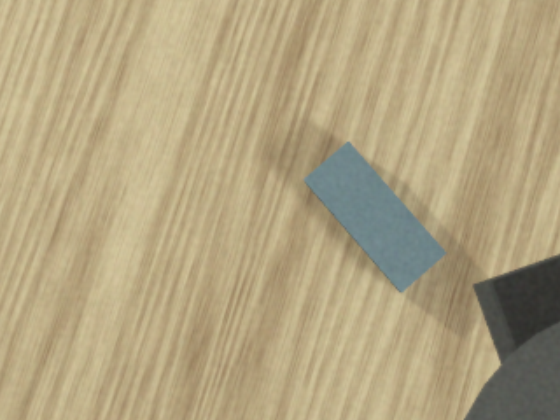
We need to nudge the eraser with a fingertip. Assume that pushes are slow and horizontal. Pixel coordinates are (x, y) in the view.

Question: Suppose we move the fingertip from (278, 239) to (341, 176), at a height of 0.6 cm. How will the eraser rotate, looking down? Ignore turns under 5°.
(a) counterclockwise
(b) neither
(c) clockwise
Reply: c
